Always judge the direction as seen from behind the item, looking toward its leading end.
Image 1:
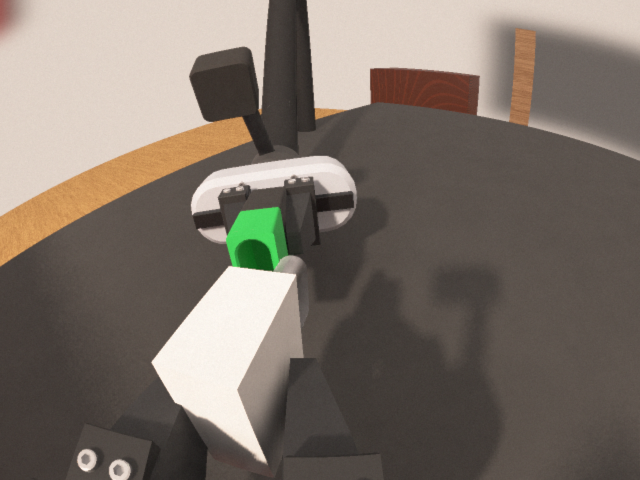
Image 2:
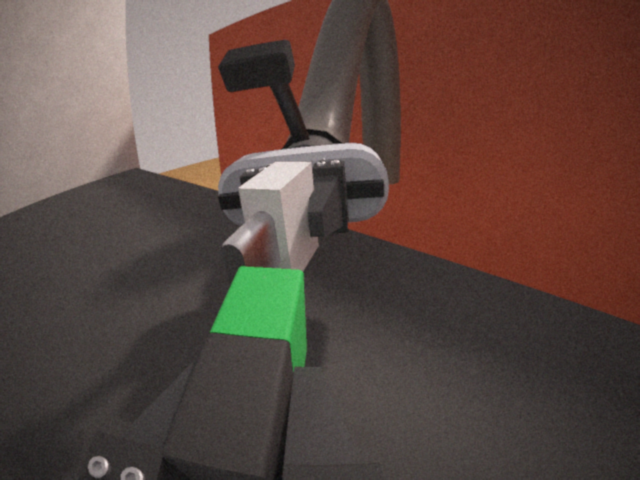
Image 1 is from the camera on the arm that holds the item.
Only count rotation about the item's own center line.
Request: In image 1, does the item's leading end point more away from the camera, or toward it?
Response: Away

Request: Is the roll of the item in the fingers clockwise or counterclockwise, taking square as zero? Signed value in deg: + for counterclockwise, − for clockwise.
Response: 2.4
